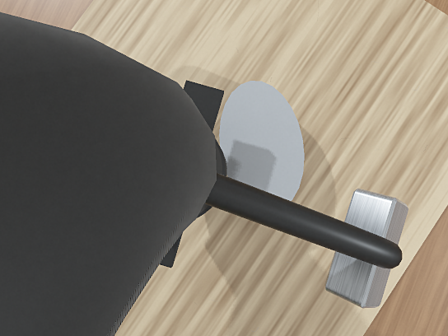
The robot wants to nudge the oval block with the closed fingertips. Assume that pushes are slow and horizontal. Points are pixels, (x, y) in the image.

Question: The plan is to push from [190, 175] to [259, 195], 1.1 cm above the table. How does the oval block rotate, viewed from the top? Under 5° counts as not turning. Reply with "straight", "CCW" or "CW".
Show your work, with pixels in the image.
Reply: In the image, it goes mostly right.
The center of mass is at [260, 147].
The push's line passes below the center of mass.
Pushing right, below the center of mass, turns it counterclockwise.
Answer: CCW
